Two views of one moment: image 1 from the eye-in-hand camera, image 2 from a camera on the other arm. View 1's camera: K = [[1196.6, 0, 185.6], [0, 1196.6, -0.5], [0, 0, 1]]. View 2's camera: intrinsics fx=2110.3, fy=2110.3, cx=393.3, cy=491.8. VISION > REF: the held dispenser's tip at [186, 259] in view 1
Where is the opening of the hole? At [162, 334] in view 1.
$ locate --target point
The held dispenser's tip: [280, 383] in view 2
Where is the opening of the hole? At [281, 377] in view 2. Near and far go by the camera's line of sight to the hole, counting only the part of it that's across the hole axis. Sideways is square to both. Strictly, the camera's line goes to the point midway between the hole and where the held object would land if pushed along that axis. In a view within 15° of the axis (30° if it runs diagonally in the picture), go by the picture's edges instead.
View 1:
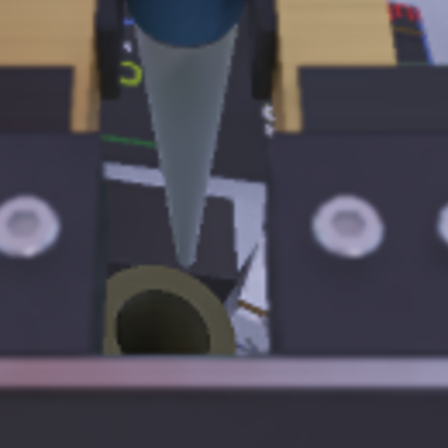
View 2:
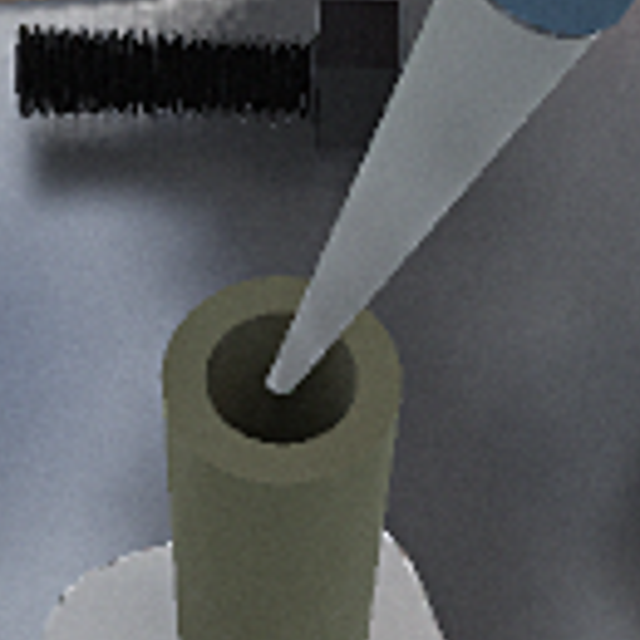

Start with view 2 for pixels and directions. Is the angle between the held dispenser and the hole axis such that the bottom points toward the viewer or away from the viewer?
Toward

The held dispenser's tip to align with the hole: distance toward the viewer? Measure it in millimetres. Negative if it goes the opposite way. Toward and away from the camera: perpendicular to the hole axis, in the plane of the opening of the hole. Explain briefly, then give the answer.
View 2: bottom at [280, 383], hole at [281, 377]
View 1: bottom at [186, 259], hole at [162, 334]
Let g be the gap along the axis, d the offset away from view 2's camera, and s the offset to the right in view 2
s ≈ -0.1 mm
In view 2 it looks -0.4 mm out along the axis: 0.5 g + 0.86 d = -0.4
In view 1 it looks 8.7 mm out along the axis: 0.55 g - 0.75 d - 0.37 s = 8.7
Solving: g = 8.4 mm, d = -5.4 mm
Final answer: -5.4

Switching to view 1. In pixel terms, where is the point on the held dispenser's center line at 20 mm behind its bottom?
[186, 164]

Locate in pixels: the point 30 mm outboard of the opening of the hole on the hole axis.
[249, 194]

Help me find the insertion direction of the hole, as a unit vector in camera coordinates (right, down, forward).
[-0.31, 0.67, 0.67]

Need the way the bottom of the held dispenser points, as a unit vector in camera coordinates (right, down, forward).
[0.00, 0.67, 0.75]

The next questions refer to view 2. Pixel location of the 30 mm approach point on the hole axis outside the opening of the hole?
[289, 148]

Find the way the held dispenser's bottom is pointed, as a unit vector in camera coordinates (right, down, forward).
[-0.37, 0.48, 0.80]

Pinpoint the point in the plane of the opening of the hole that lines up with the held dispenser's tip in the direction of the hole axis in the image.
[278, 437]

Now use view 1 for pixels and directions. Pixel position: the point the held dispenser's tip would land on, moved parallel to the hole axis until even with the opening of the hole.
[164, 295]

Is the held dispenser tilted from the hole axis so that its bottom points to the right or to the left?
Right
